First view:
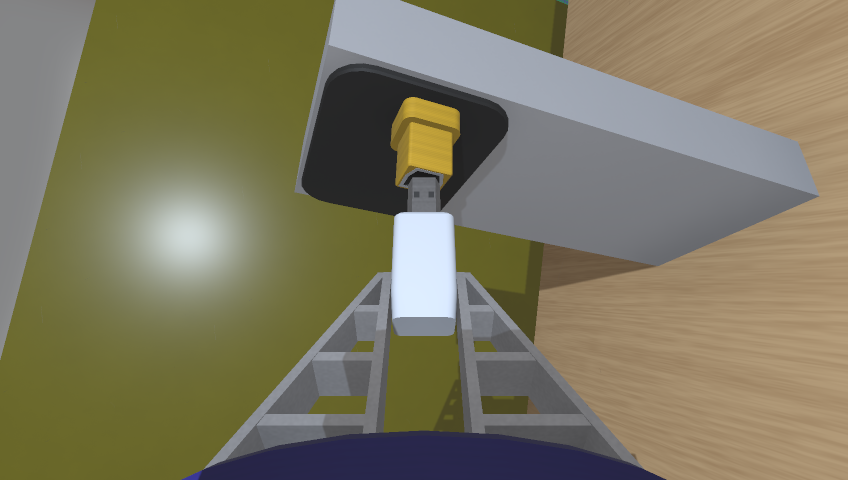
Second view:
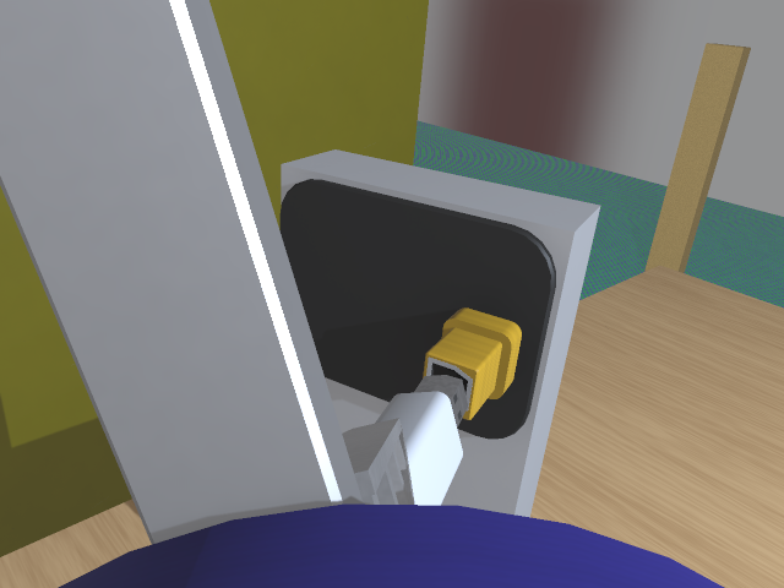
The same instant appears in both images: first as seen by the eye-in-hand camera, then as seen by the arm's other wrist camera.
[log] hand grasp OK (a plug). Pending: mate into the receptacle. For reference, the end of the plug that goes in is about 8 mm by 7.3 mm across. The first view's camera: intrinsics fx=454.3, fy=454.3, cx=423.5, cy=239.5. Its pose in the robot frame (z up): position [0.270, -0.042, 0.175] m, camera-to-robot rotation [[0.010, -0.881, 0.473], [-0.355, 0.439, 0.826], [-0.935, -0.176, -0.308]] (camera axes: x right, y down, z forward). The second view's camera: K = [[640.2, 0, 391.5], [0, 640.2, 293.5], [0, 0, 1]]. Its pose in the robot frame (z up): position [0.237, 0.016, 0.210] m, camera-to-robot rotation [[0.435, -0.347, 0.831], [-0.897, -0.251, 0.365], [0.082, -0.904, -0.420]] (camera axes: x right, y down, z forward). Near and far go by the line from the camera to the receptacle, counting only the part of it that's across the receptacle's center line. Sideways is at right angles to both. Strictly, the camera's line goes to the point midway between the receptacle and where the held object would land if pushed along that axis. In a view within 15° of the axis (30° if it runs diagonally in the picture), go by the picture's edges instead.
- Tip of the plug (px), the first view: (424, 186)
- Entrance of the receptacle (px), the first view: (423, 180)
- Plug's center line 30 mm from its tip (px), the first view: (424, 292)
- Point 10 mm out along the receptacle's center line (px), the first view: (422, 215)
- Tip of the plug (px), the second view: (447, 393)
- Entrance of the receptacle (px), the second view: (447, 387)
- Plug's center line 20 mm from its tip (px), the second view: (413, 451)
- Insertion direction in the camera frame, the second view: [0.48, -0.33, 0.81]
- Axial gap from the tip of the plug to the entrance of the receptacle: 2.1 mm
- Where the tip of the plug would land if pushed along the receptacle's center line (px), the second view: (451, 388)
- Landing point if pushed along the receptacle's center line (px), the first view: (424, 179)
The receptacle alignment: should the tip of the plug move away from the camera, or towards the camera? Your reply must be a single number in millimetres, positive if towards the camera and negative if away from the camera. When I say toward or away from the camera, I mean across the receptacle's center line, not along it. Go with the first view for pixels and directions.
-0.8
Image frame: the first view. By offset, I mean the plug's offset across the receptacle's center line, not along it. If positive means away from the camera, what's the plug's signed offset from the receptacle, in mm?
-0.8 mm
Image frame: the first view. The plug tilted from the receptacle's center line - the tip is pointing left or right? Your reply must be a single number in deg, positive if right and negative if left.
-1
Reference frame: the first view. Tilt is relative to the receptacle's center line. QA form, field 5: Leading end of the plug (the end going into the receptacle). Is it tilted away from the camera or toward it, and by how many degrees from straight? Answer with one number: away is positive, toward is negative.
8°
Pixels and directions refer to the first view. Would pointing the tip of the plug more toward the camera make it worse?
No
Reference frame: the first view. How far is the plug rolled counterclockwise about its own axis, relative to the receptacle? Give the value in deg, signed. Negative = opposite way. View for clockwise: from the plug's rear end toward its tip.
21
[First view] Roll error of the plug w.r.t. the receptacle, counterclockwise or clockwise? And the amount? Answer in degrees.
Counterclockwise, 21°
